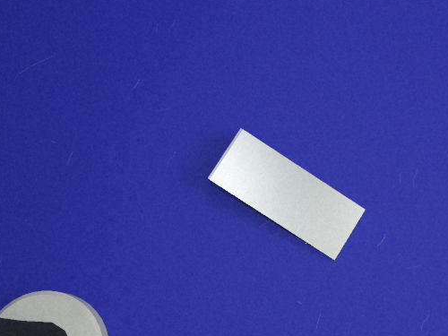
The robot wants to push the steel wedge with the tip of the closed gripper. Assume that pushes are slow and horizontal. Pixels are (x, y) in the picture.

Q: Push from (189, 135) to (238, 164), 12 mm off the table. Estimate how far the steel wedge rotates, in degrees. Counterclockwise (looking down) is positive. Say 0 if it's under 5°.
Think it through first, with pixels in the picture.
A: In the picture, it goes mostly right.
The center of mass is at (271, 185).
The push's line passes through the center of mass.
Pushing right, through the center of mass, slides it with almost no turn.
Answer: 0
